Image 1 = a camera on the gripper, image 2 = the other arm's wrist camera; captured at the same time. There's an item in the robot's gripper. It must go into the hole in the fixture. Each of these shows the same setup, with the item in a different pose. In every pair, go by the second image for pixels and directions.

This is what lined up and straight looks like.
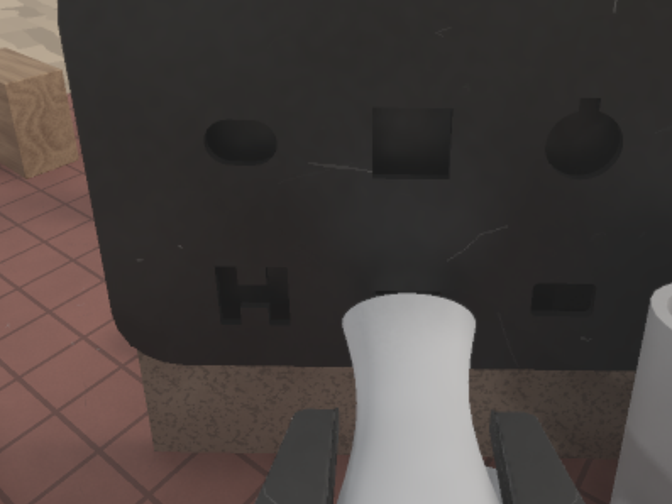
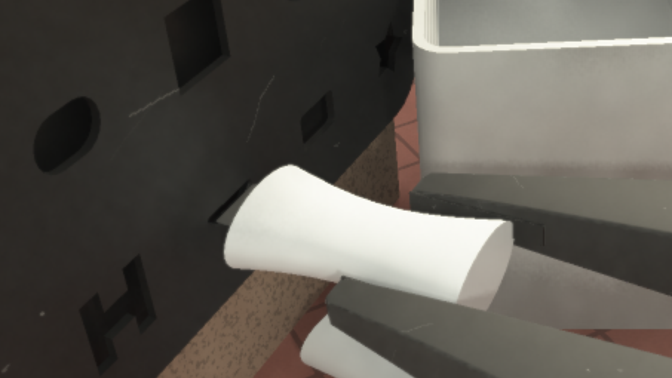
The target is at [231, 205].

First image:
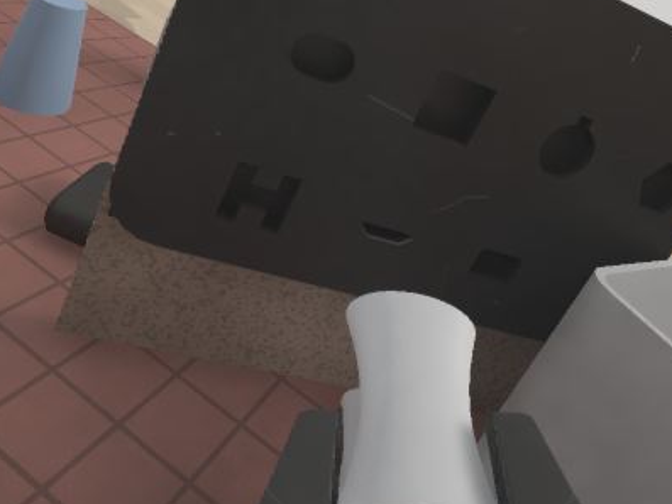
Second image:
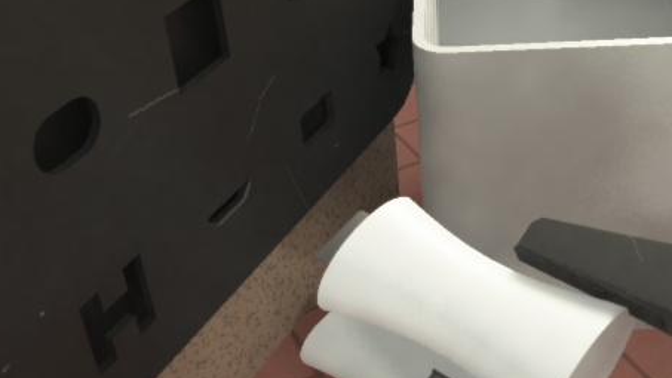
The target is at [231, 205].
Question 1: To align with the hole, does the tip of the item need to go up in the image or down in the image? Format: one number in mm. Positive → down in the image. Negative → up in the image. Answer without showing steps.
0.0
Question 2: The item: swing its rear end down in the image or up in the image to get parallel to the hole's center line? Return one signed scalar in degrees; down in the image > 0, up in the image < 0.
-10
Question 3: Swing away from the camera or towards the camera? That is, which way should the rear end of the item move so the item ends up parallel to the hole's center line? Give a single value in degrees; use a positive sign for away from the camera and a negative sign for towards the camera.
7
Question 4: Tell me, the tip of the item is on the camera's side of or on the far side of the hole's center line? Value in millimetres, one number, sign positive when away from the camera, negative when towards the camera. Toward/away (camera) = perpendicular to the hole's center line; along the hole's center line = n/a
0.0
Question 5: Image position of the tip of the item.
[338, 236]
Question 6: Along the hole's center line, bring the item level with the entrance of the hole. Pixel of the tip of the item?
[231, 205]
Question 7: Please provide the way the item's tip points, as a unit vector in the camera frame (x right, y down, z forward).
[-0.73, -0.34, 0.59]

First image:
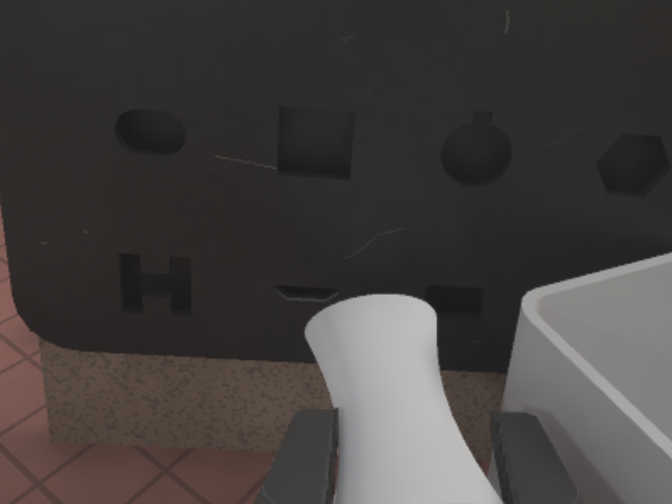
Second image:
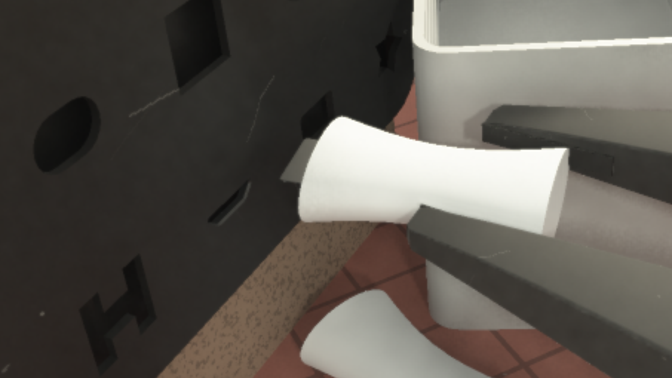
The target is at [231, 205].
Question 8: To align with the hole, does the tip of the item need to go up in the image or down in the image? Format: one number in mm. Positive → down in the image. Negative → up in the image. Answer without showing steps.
11.8
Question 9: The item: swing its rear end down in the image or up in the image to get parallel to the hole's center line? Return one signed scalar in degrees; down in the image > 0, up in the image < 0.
5
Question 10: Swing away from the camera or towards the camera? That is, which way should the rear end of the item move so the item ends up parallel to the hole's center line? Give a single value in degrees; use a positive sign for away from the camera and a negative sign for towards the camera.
-7
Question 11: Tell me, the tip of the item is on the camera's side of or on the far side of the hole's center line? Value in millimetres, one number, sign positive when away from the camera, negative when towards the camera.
7.7
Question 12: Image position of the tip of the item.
[293, 162]
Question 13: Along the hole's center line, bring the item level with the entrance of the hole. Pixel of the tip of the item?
[265, 155]
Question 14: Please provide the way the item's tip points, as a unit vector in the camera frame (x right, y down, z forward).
[-0.92, -0.13, 0.37]
